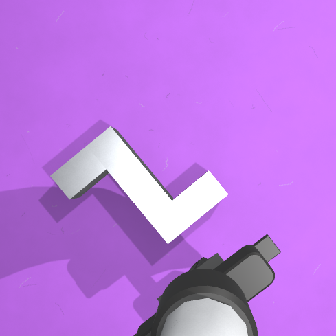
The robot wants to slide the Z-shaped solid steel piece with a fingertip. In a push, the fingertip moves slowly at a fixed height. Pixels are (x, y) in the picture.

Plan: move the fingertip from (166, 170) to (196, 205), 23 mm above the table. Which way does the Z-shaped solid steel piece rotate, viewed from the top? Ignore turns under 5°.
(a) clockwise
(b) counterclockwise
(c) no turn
a
